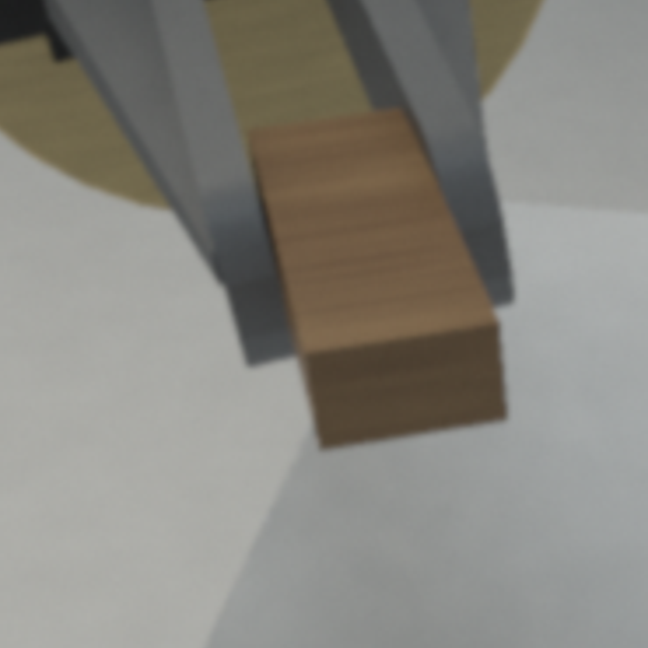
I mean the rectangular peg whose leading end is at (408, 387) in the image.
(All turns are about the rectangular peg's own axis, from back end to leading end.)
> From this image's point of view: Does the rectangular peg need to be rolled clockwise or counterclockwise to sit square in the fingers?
counterclockwise
